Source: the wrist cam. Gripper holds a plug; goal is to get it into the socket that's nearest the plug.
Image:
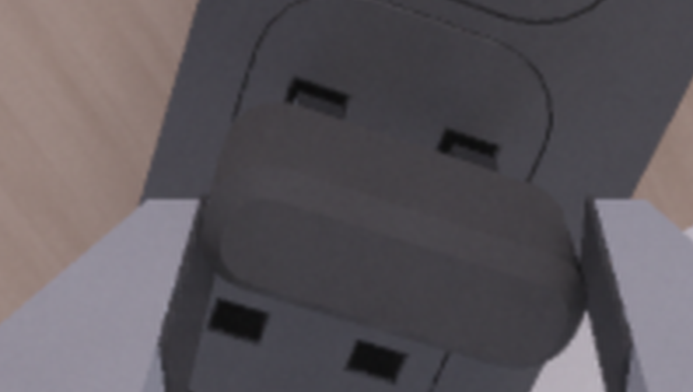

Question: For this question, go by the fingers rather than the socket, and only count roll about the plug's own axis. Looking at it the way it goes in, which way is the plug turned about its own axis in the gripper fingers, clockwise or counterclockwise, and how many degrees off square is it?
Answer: 20° clockwise
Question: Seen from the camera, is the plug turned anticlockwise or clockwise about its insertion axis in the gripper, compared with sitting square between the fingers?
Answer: Clockwise
